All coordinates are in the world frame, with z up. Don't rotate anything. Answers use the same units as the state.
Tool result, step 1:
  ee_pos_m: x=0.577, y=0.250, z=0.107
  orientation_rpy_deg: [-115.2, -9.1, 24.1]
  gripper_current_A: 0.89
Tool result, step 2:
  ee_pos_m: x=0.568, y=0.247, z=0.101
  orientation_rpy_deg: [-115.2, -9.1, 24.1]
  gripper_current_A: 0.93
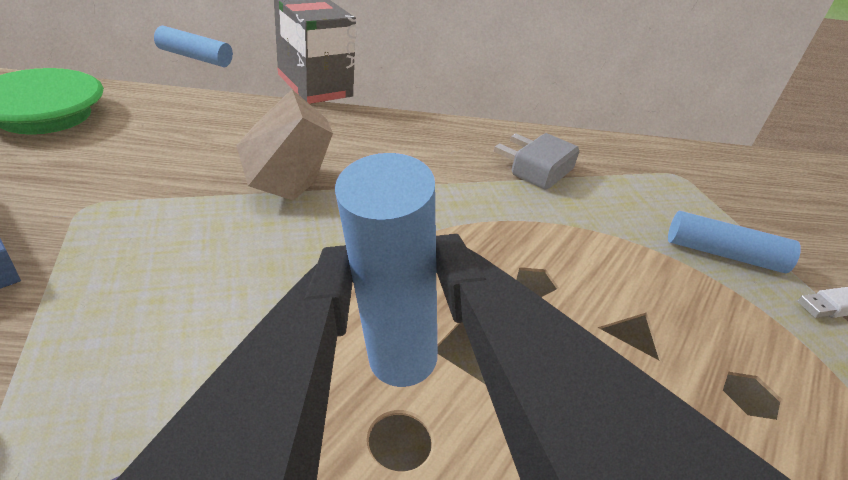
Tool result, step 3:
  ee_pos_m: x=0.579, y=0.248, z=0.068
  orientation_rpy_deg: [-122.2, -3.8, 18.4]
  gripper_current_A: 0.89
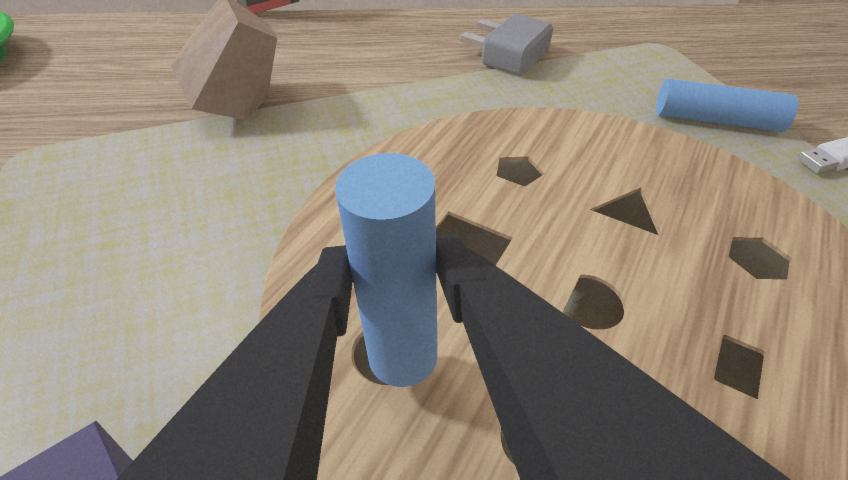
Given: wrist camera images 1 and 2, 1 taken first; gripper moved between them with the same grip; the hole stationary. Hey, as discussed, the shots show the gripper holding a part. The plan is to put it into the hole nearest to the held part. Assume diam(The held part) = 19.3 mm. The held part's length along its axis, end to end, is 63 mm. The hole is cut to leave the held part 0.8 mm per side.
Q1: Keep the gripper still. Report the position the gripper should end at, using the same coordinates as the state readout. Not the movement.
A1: x=0.579, y=0.248, z=0.068

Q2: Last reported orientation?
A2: [-122.2, -3.8, 18.4]
